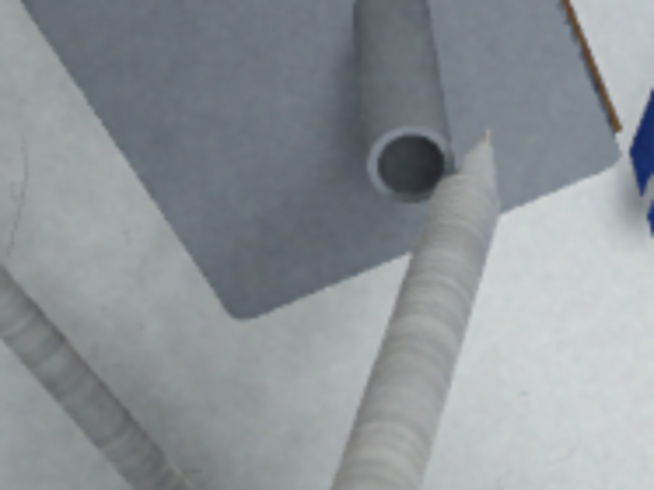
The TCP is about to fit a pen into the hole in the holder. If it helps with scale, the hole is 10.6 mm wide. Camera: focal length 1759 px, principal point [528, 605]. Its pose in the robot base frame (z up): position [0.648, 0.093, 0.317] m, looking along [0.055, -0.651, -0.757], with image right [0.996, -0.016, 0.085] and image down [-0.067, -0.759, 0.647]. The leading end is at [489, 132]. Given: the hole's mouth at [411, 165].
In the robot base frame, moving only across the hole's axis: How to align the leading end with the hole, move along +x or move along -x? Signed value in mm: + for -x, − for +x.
12.2
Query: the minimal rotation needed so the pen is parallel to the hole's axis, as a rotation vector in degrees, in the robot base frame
[3, 14, 1]
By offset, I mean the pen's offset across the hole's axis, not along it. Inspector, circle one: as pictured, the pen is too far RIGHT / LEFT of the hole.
Right
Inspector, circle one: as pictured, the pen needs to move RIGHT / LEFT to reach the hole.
Left
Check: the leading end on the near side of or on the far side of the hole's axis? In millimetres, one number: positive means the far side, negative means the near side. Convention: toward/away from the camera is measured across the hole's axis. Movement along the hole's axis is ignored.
-3.5
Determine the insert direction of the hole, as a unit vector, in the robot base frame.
[-0.03, 0.08, -1.00]
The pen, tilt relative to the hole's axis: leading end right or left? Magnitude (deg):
right, 13.9°
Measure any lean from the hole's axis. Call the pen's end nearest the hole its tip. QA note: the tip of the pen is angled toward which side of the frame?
Right
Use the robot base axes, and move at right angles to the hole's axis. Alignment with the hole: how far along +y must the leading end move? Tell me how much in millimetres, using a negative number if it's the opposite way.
-4.8
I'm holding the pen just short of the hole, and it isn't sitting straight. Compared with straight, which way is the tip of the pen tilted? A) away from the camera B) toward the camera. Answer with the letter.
A
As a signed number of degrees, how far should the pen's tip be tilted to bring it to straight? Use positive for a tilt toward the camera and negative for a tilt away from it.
+4.3°
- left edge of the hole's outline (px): [377, 170]
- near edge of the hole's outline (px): [405, 135]
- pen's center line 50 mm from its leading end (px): [433, 309]
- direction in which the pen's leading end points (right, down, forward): [0.13, -0.67, 0.73]
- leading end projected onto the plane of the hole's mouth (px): [488, 131]
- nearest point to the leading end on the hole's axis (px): [411, 166]
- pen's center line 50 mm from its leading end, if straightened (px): [526, 324]
